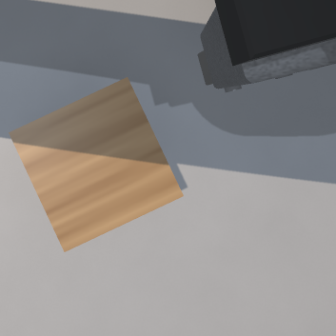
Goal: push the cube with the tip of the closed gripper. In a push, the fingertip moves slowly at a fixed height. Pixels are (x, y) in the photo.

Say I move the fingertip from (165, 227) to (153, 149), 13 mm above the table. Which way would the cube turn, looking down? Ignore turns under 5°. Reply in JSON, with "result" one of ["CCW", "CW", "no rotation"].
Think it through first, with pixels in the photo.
In the photo, it goes mostly up.
The center of mass is at (91, 158).
The push's line passes right of the center of mass.
Pushing up, right of the center of mass, turns it counterclockwise.
Answer: {"result": "CCW"}
